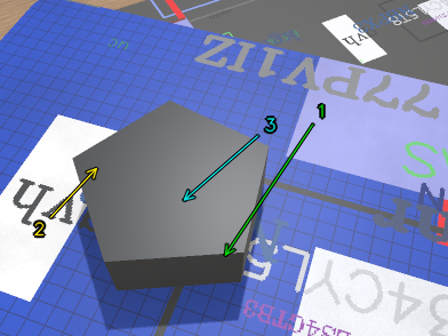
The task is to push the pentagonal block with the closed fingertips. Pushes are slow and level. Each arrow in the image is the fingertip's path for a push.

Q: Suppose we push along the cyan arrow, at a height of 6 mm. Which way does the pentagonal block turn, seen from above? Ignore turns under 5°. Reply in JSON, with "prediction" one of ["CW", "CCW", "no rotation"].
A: {"prediction": "no rotation"}
